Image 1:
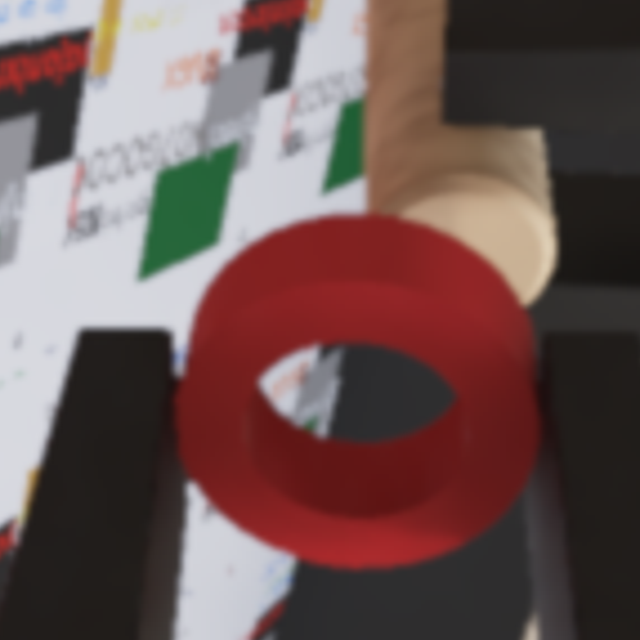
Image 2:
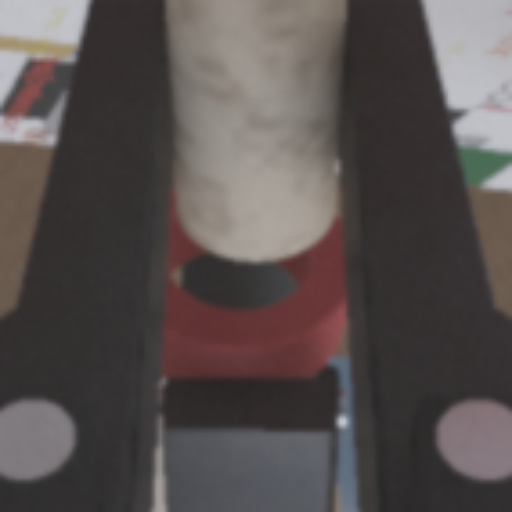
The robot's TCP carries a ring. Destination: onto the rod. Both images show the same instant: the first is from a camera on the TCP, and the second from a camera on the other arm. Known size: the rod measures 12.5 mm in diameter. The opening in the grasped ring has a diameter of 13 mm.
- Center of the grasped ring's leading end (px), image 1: (361, 359)
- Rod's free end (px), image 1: (459, 262)
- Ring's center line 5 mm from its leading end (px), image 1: (357, 410)
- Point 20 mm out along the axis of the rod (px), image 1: (471, 475)
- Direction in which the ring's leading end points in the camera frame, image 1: [0.05, -0.67, 0.74]
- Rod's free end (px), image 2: (255, 209)
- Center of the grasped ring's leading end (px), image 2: (237, 252)
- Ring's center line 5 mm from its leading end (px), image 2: (234, 288)
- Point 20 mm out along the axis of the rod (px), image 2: (255, 369)
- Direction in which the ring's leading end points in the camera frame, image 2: [0.07, -0.70, -0.71]
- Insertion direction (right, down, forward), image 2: [0.00, -0.73, -0.68]
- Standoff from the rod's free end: 12 mm
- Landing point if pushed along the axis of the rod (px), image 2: (236, 153)
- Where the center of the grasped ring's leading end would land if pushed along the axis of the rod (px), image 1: (361, 240)

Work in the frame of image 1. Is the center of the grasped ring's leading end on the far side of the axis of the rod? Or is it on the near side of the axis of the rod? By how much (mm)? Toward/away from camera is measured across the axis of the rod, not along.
2 mm to the near side

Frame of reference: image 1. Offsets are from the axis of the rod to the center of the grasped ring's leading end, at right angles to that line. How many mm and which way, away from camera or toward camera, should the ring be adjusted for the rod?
2 mm away from the camera.

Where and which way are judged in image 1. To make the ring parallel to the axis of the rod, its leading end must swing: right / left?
Left

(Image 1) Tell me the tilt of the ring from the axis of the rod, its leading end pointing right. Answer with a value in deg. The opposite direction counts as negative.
+2

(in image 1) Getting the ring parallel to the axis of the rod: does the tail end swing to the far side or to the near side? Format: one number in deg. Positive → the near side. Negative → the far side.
-4
